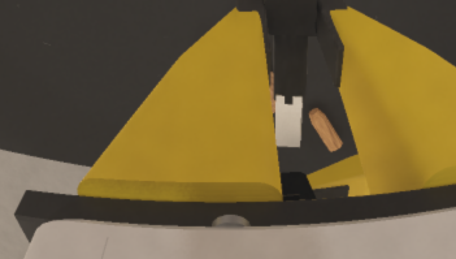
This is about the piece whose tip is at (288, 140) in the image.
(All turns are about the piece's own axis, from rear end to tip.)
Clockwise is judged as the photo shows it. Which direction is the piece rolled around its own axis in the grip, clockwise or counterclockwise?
clockwise
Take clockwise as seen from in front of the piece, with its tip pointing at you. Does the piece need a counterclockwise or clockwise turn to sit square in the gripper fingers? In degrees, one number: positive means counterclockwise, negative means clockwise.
-10
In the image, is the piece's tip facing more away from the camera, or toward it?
away
